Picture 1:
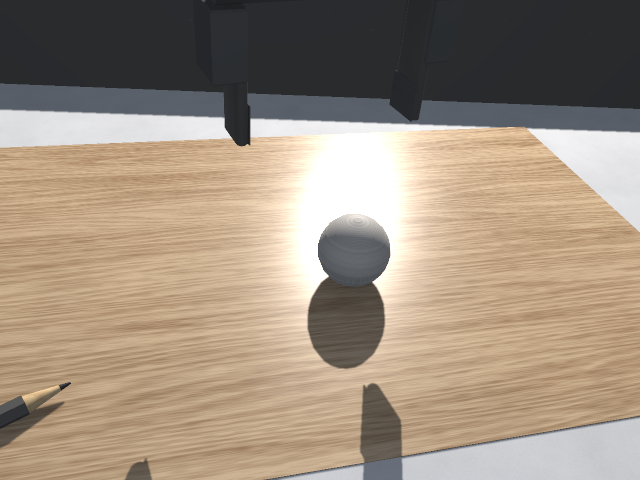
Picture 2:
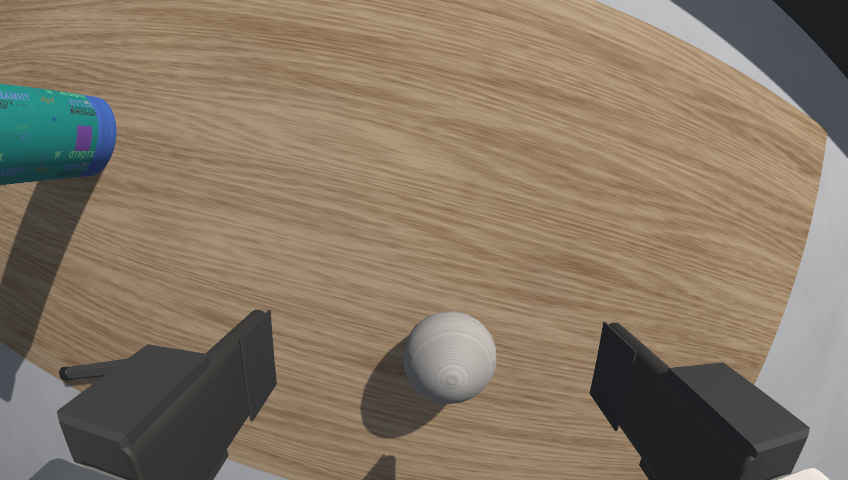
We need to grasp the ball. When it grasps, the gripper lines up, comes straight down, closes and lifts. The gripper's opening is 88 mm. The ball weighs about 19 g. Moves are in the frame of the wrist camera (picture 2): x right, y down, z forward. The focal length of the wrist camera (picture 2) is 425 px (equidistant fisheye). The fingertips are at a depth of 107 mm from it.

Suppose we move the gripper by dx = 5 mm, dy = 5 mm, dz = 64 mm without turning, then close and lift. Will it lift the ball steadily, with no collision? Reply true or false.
true

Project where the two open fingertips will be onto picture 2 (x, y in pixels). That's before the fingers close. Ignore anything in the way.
[338, 323] and [547, 330]

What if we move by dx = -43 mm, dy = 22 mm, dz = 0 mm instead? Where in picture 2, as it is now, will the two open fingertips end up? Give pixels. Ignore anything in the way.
[156, 405] and [441, 441]

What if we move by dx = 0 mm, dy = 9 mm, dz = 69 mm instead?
[329, 328] and [533, 335]

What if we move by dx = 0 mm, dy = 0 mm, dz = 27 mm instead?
[301, 328] and [565, 337]

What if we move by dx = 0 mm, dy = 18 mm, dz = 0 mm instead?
[278, 410] and [590, 419]

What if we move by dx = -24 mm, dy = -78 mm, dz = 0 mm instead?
[204, 73] and [510, 73]

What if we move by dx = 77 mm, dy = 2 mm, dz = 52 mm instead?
[517, 320] and [702, 317]

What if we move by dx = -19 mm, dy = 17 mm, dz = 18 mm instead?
[242, 380] and [516, 397]
